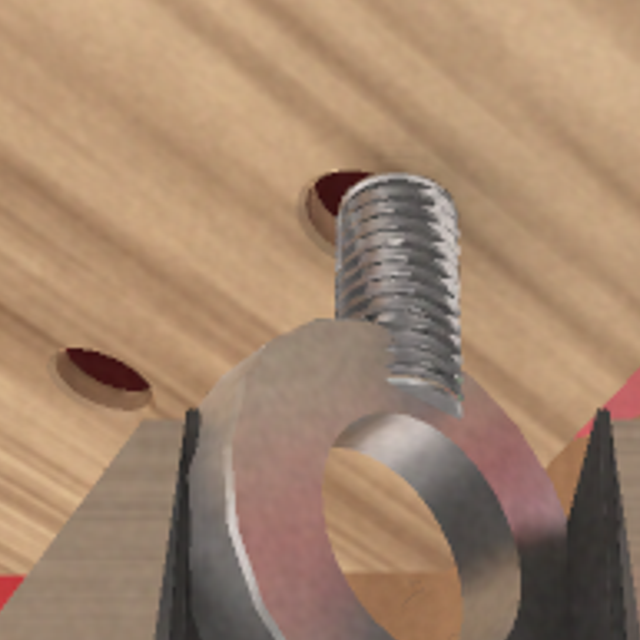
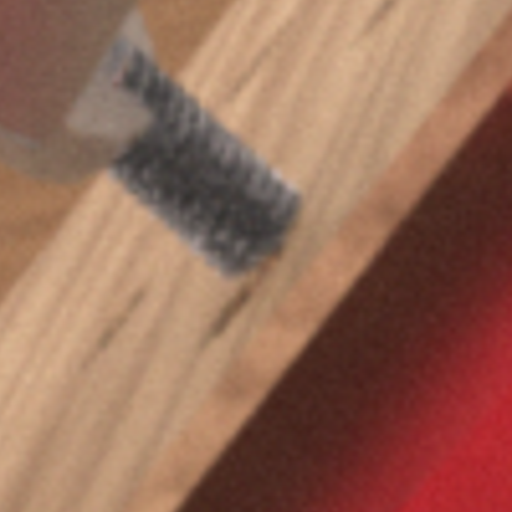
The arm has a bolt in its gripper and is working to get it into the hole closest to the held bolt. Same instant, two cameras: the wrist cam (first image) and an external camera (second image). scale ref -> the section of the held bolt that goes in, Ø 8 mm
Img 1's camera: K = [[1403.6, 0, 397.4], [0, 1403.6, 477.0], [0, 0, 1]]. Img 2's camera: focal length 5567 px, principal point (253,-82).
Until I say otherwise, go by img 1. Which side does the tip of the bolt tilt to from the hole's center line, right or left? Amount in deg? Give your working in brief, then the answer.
Tip at (397,211)
30 mm back along its center line: (397,629)
If it were straight, that would be at (259,613)
The difference has a component of 134.0 px right
At about 18.52 px/mm, that's 134.0 / 18.52 = 7.2 mm
Its tail end leans asin(7.2 / 30) = 14° that way, so its tip points left
=> Left, 14 deg

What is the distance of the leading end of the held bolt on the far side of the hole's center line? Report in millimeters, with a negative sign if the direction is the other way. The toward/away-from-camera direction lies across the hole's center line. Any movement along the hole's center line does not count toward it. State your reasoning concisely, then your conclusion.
Img 1: tip at (397,211), hole at (365,223)
Img 2: tip at (263,236), hole at (242,295)
Let g be the gap along the axis, d the offset away from img 1's camera, and s the offset to the right in img 1
s ≈ 1.7 mm
In img 1 it looks -1.5 mm out along the axis: 0.76 g + 0.64 d - 0.01 s = -1.5
In img 2 it looks -3.9 mm across the axis (down is positive): 1.0 d - 0.02 s = -3.9
Solving: g = 1.3 mm, d = -3.9 mm
=> -3.9

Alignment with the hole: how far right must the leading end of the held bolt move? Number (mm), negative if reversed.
-1.7
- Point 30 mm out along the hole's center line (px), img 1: (228,608)
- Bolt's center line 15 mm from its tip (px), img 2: (102,94)
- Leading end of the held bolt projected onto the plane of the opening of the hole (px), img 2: (280,249)
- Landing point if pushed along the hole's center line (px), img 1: (402,195)

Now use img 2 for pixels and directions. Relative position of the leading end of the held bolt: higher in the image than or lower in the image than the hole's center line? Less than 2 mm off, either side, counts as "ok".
Higher
